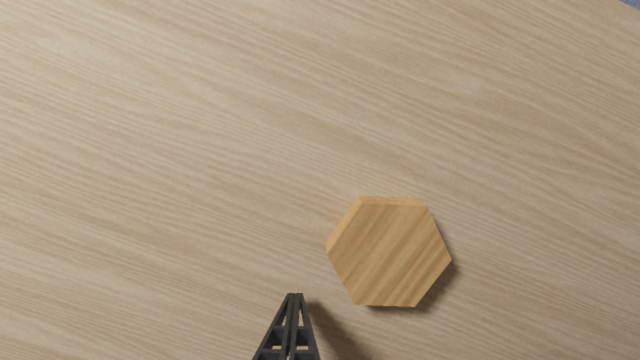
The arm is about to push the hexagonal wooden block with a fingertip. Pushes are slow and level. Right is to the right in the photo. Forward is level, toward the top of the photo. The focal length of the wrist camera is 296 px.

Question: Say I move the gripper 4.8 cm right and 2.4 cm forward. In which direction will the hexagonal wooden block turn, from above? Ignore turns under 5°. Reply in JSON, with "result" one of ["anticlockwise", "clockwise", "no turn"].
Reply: {"result": "no turn"}
